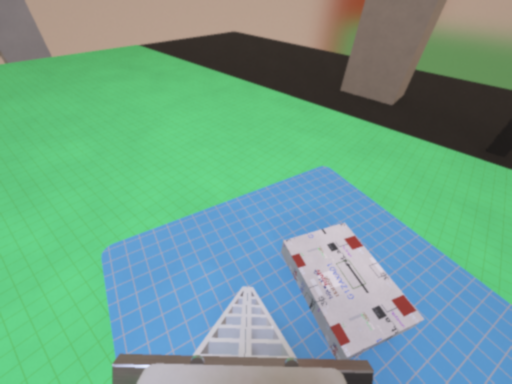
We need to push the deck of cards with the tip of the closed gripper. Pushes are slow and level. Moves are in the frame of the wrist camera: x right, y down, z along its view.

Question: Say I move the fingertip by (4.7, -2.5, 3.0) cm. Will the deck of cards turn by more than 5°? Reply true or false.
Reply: true

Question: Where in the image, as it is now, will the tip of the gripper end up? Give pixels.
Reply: (306, 243)

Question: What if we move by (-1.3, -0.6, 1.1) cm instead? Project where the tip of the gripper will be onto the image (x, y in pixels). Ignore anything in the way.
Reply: (230, 275)

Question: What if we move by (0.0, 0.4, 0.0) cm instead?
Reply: (247, 295)
